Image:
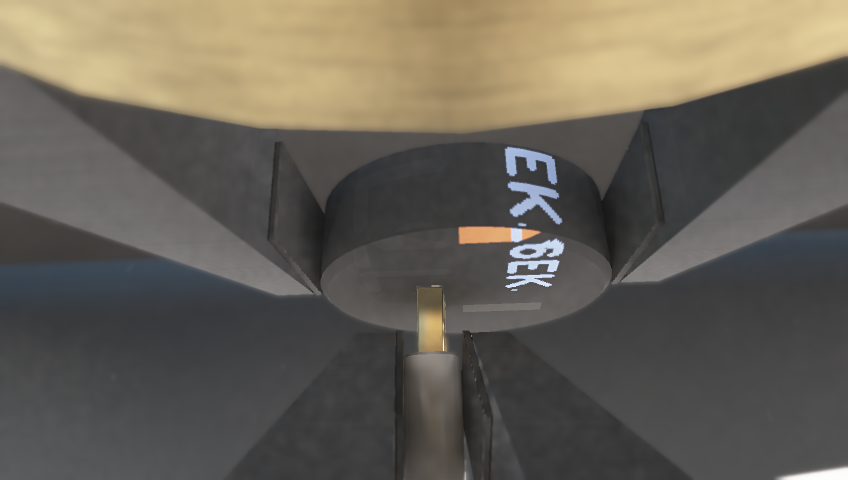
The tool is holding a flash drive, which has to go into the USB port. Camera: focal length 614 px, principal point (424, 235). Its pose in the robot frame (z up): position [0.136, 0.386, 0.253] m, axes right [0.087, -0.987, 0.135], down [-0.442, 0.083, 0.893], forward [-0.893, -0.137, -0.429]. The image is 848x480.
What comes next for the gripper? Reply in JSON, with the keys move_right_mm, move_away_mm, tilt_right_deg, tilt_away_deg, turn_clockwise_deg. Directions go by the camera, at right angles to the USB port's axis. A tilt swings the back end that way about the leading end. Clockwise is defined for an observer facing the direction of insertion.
{"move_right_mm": 0.0, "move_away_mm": 0.0, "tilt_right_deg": 0, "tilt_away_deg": 0, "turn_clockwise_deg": 0}
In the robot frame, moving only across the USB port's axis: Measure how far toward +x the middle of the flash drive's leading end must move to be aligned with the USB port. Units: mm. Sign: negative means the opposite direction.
0.0
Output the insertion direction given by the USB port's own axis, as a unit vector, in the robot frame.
[0.02, -0.12, -0.99]
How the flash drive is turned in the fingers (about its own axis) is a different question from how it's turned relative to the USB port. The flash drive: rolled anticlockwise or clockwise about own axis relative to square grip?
anticlockwise
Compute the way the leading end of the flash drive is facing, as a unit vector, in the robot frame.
[0.03, -0.11, -0.99]
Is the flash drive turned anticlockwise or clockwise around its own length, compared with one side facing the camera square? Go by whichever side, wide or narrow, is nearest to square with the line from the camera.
anticlockwise
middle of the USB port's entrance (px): (431, 296)
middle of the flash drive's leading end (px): (431, 297)
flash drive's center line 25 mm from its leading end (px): (435, 440)
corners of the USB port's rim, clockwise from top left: (415, 285), (443, 284), (446, 306), (421, 307)
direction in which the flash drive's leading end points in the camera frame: [-0.02, -0.91, 0.42]
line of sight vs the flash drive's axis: 71°
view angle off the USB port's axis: 71°
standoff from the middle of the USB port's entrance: 0.2 mm
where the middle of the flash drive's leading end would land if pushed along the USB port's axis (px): (431, 296)
